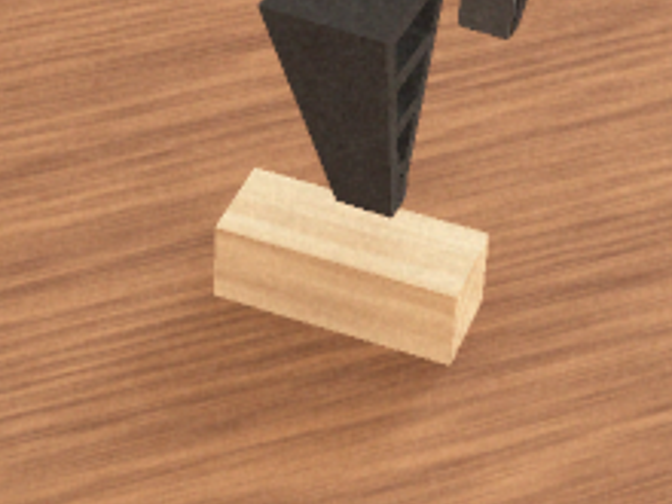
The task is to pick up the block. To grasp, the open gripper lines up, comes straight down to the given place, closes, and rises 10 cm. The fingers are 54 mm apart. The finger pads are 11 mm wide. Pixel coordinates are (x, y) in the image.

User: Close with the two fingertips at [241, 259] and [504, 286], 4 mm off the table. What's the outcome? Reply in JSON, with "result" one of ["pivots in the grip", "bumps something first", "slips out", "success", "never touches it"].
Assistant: {"result": "bumps something first"}
